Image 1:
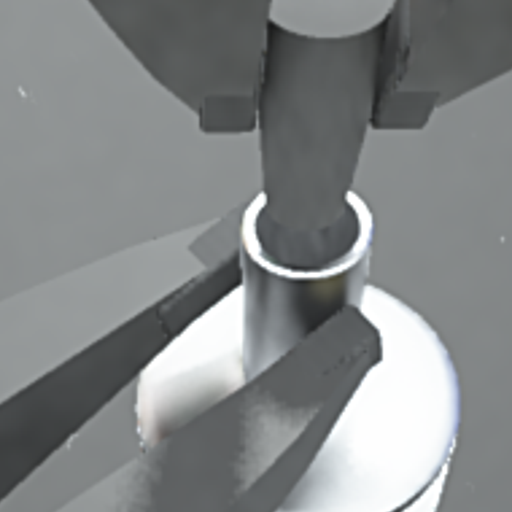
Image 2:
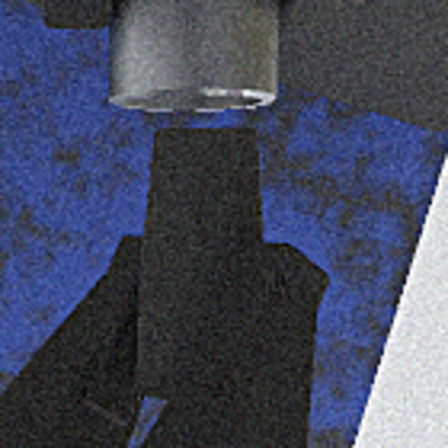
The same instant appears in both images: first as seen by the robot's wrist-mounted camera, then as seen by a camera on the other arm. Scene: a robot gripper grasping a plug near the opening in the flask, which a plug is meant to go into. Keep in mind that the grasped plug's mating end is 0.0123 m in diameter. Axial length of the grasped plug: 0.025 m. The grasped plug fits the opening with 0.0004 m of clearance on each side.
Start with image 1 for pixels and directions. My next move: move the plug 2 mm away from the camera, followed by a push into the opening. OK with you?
Not yet. That move goes the wrong way. Tilt the plug's back end 3 degrees towards the camera, pivoting on its leading end. Shift the plug 2 mm towards the camera. Then guide it straight in.
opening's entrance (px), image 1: (307, 225)
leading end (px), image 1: (304, 201)
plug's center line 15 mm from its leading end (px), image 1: (316, 89)
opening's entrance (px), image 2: (191, 102)
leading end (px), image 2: (205, 128)
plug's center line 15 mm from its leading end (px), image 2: (202, 287)
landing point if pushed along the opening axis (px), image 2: (206, 103)
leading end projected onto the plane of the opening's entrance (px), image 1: (304, 216)
